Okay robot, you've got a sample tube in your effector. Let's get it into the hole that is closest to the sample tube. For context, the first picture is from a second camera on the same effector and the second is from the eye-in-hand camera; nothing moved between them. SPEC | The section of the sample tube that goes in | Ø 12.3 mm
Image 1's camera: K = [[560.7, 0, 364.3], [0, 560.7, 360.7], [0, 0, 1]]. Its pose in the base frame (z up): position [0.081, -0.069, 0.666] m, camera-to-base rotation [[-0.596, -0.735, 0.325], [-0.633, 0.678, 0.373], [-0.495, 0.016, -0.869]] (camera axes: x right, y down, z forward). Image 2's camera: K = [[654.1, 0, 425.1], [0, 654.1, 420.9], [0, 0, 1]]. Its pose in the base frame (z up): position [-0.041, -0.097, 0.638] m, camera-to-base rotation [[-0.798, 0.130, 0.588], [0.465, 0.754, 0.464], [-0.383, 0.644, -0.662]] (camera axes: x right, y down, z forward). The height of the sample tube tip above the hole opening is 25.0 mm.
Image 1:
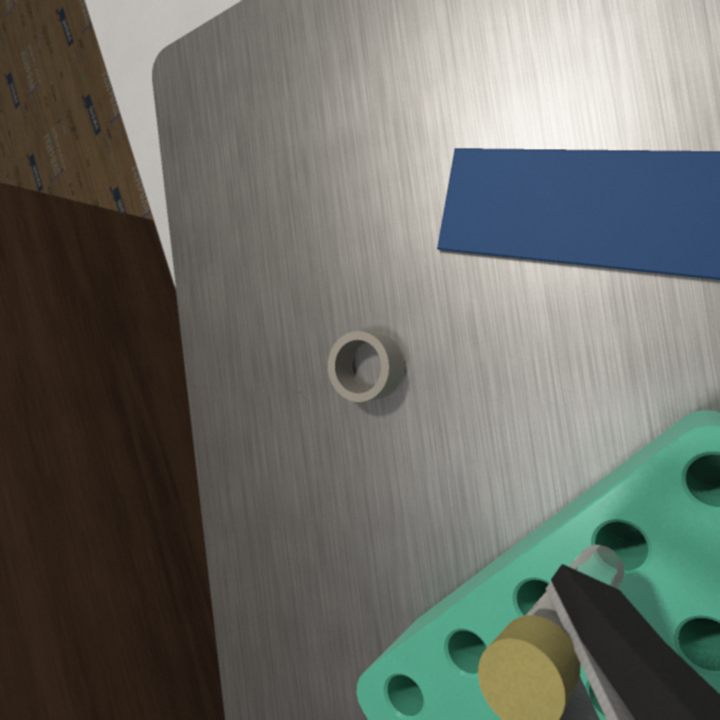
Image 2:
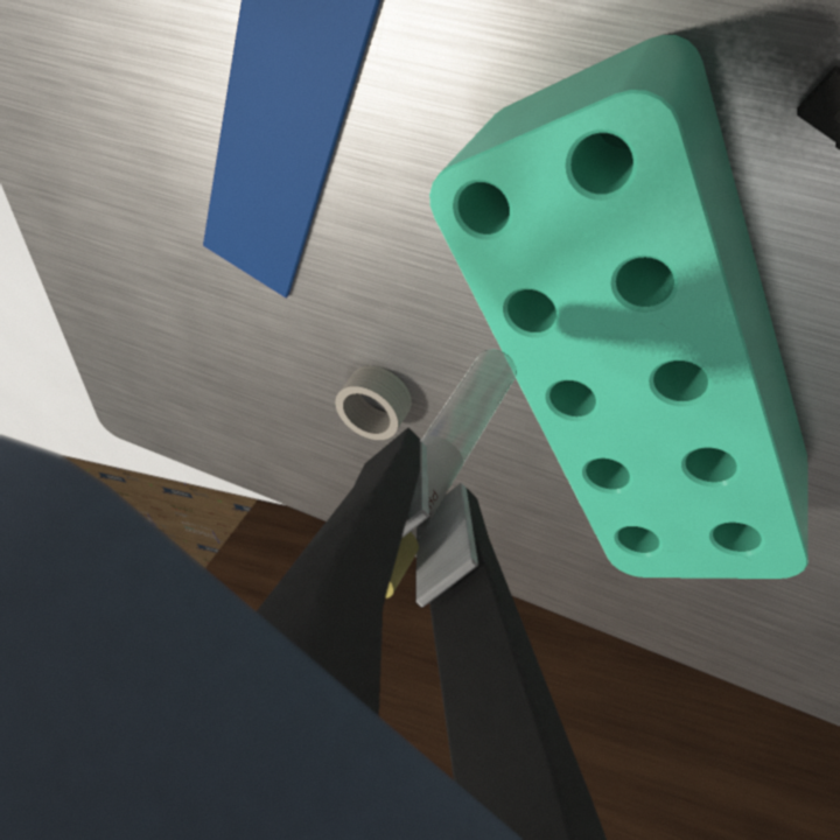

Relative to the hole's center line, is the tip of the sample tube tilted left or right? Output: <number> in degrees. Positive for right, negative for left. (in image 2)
3
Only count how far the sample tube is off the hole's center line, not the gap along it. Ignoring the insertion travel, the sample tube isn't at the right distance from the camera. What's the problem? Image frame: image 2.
It's too far from the camera.
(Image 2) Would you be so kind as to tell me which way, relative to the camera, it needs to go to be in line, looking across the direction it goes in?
Toward the camera
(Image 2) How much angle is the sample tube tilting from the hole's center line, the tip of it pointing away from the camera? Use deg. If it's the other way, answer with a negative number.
-3
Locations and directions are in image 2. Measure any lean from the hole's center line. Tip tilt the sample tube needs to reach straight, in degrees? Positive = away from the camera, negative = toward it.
+3°
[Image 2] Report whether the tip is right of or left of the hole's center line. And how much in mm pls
left, 1.5 mm
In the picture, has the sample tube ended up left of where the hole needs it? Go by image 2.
Yes
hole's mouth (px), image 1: (620, 547)
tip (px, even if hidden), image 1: (601, 566)
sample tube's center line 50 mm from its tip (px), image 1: (557, 629)
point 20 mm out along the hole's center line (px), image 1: (614, 568)
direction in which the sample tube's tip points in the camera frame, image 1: [0.54, 0.05, 0.84]
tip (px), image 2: (497, 365)
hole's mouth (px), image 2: (530, 313)
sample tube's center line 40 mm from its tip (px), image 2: (436, 461)
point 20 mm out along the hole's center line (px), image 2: (511, 350)
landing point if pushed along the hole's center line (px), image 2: (522, 318)
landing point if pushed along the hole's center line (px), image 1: (611, 540)
